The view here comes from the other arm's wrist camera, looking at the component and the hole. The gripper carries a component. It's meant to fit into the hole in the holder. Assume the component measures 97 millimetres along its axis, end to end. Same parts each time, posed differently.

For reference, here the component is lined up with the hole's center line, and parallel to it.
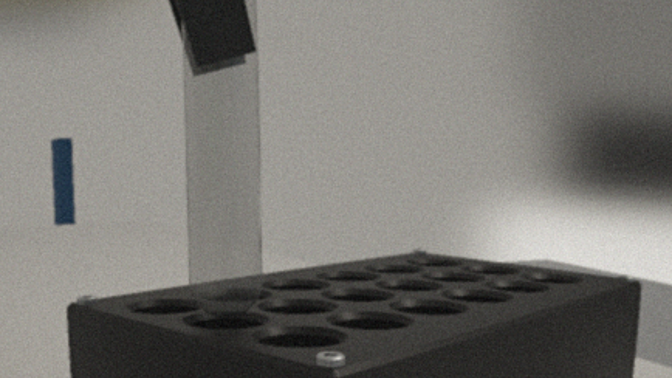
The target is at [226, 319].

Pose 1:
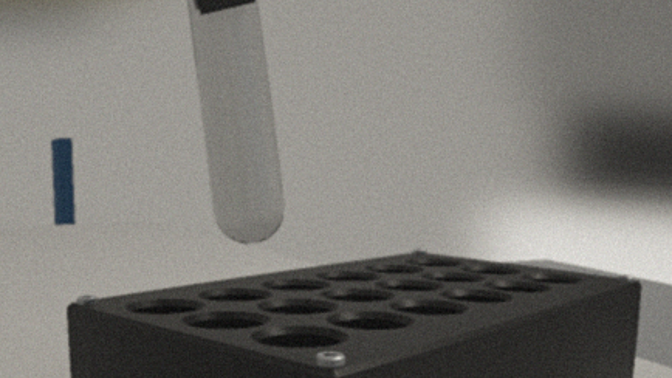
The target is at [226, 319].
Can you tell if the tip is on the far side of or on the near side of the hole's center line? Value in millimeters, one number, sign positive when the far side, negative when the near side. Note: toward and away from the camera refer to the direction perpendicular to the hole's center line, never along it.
+6.8
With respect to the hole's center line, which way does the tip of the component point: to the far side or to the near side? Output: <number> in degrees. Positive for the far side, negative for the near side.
-7
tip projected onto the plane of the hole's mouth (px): [253, 314]

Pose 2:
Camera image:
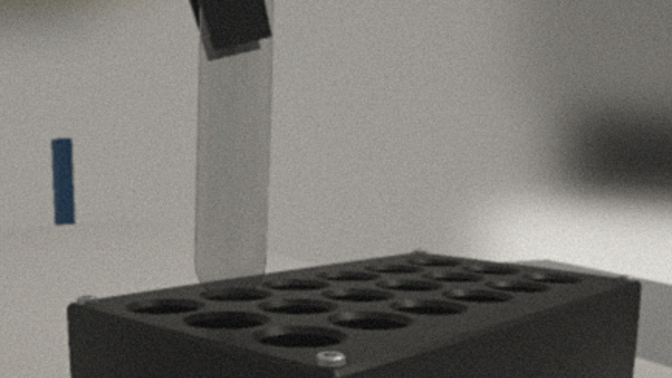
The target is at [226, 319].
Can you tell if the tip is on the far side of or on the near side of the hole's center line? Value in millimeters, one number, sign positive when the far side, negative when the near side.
+4.2
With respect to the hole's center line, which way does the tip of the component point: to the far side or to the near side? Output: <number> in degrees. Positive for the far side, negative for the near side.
+1
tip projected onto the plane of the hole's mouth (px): [229, 316]

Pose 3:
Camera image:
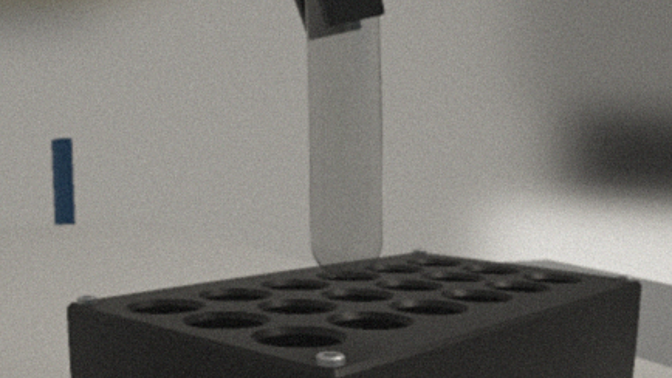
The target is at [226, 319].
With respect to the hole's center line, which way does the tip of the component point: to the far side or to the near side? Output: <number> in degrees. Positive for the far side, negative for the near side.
0
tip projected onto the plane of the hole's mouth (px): [345, 316]

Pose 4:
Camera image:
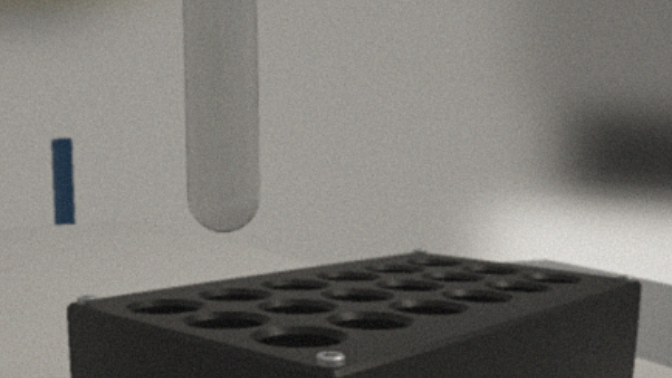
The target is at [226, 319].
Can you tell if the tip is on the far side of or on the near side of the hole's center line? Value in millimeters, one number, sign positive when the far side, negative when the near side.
+4.9
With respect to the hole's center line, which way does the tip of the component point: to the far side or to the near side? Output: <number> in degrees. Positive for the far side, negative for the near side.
+2
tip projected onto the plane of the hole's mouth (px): [225, 316]

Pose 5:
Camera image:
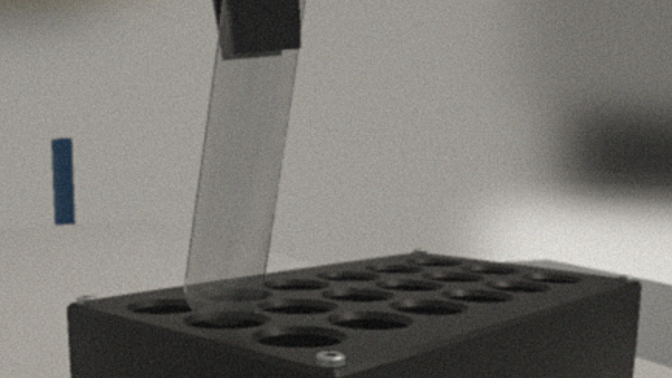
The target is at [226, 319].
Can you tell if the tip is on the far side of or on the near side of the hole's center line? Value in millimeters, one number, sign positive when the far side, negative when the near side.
-14.9
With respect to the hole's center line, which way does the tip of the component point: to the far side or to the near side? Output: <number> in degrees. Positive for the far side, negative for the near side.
+2
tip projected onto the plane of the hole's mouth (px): [218, 332]

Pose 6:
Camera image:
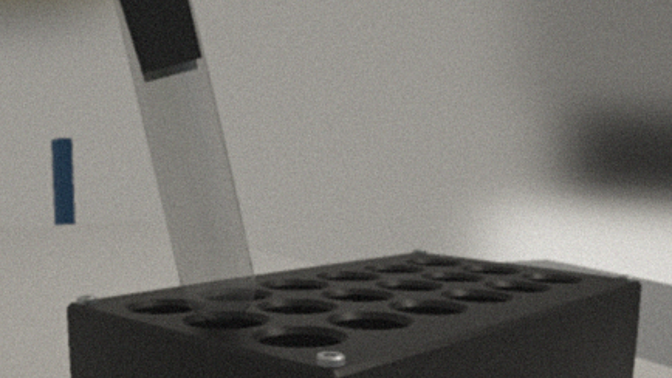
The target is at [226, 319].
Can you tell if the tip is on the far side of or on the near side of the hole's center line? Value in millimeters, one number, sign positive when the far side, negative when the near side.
-2.4
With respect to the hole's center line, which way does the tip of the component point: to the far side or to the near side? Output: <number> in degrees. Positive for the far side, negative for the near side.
+1
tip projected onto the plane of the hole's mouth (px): [226, 321]

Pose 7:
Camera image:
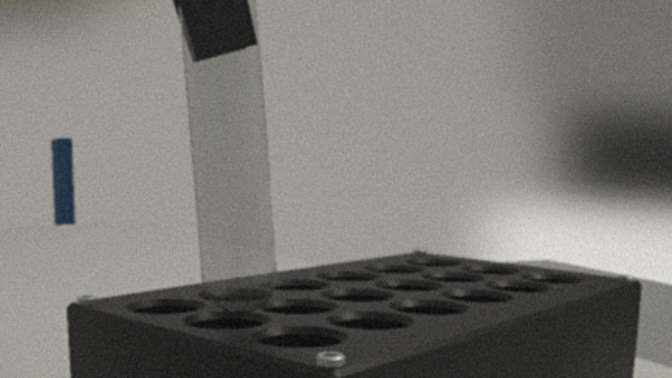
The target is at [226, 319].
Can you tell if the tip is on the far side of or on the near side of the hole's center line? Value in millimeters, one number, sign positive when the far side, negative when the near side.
-4.9
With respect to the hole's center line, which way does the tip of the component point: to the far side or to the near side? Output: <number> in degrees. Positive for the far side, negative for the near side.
+1
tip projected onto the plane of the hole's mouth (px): [241, 323]
